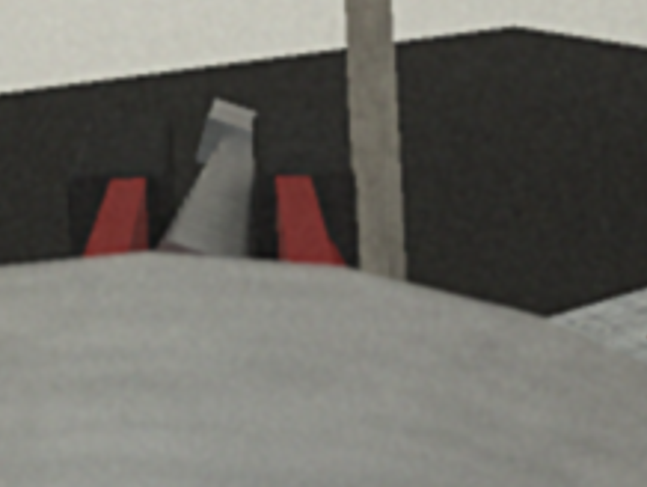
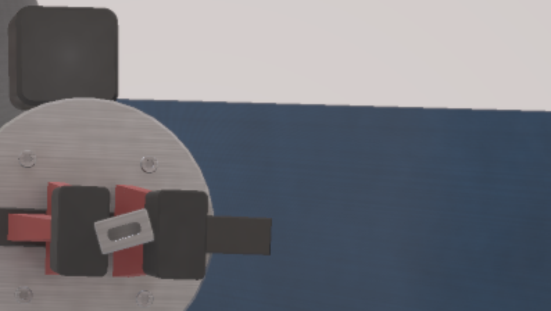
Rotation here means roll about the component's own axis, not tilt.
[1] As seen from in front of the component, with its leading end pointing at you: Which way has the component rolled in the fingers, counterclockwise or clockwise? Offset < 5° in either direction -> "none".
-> Counterclockwise
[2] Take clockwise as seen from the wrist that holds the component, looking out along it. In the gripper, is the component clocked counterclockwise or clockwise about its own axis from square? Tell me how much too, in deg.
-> 17.7° clockwise
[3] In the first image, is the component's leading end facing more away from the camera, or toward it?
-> Away
